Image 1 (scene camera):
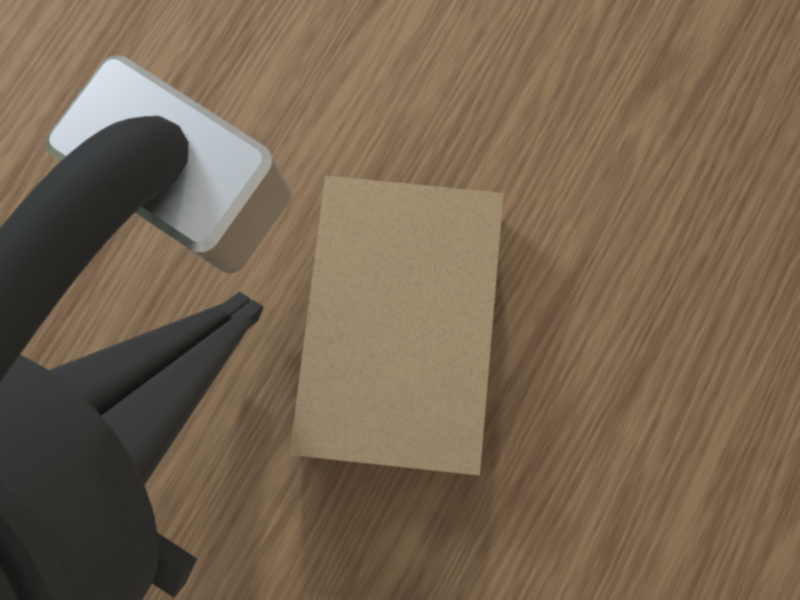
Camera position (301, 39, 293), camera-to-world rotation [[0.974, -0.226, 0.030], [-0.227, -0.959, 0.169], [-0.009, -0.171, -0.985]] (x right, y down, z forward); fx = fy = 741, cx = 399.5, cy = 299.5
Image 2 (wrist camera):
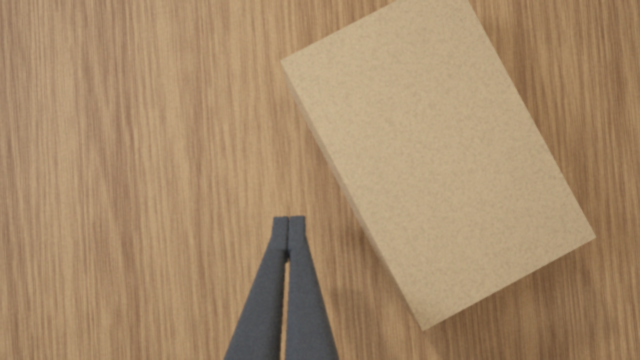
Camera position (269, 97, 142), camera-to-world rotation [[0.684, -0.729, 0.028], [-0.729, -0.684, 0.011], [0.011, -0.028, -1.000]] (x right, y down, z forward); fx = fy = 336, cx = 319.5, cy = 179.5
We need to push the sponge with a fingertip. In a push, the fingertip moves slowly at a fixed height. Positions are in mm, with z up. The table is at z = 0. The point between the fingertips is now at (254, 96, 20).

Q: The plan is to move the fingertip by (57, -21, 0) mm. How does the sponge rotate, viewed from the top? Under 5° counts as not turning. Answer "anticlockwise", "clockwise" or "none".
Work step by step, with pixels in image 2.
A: The push goes from (289, 223) to (438, 148).
In image 2, it goes mostly right.
The center of mass is at (424, 153). Projected to the push's height, it's at (429, 151).
The push's line passes through the center of mass.
Pushing right, through the center of mass, slides it with almost no turn.
Answer: none
